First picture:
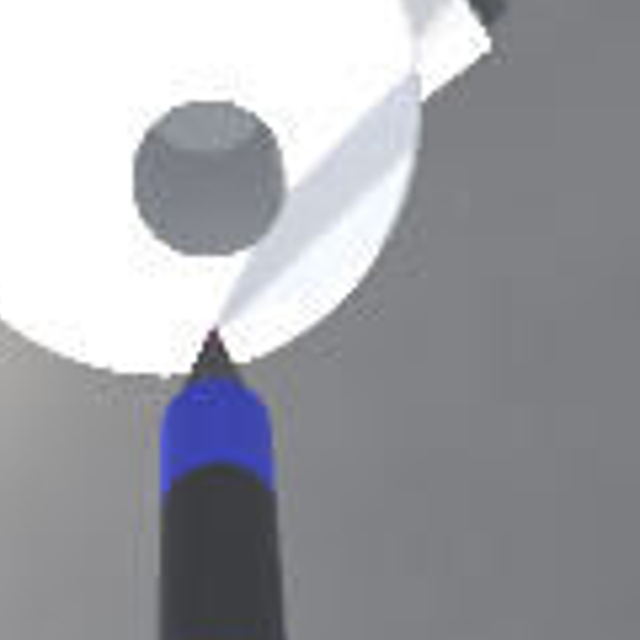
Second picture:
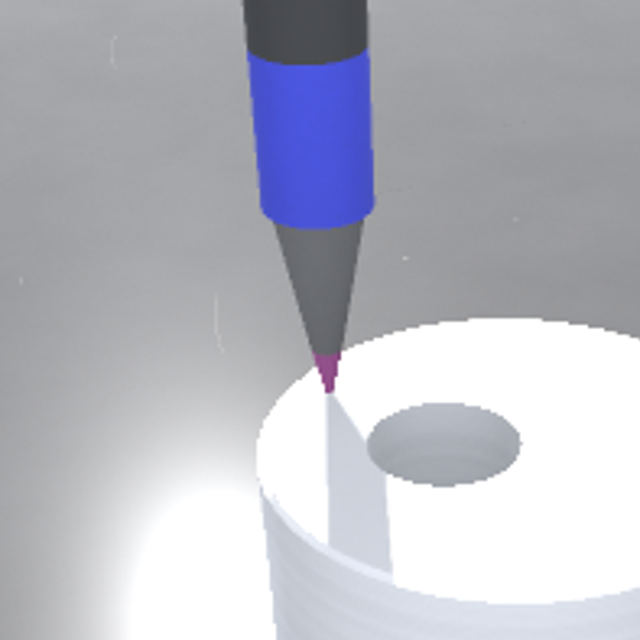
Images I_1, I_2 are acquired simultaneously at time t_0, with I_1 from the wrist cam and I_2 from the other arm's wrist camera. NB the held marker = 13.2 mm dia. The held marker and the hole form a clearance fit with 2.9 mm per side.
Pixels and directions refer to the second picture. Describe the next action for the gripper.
Shift the held marker 14.1 mm to the right and 12.6 mm nearer to the camera. Then push it straight in.
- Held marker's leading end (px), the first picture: (213, 331)
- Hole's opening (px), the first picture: (208, 181)
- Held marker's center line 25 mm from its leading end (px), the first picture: (216, 432)
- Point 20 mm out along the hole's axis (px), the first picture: (211, 256)
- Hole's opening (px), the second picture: (444, 442)
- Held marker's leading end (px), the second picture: (329, 390)
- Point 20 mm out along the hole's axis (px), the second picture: (443, 290)
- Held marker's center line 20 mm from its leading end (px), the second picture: (320, 242)
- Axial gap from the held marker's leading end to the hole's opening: 0.1 mm
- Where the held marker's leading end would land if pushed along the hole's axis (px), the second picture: (329, 391)
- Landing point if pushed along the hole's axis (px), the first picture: (213, 330)
